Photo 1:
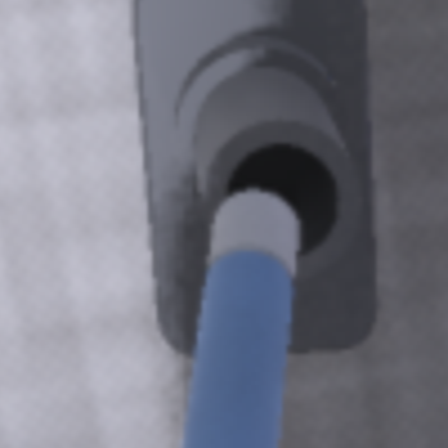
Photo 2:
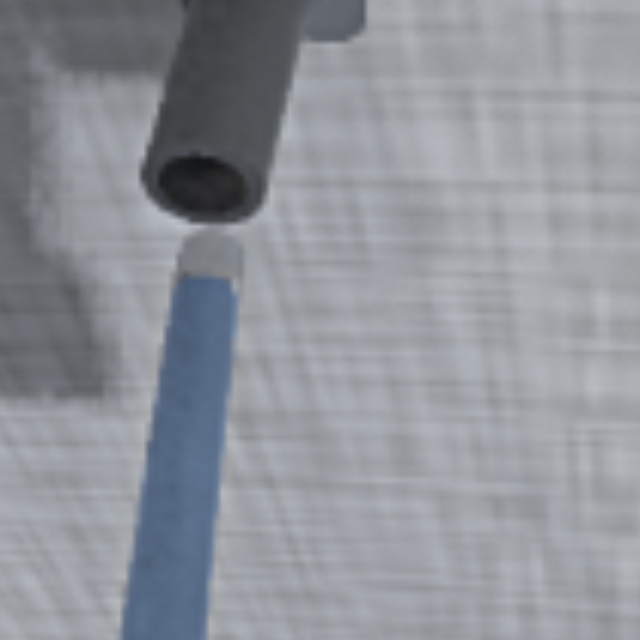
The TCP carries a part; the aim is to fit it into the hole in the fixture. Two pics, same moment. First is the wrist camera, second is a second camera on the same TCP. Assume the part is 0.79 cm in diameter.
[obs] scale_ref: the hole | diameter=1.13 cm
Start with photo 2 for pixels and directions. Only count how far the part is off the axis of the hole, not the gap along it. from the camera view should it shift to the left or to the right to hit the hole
to the left
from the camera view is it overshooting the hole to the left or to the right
to the right
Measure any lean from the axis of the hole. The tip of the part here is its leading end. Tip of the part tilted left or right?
Left
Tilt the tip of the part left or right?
Right
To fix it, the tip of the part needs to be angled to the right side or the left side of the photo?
It needs to be angled to the right side.
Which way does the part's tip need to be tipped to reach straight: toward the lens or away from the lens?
Toward the lens, by 21°.
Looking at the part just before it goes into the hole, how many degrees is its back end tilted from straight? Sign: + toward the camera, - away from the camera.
+21°
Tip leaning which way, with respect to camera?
Away from the camera.
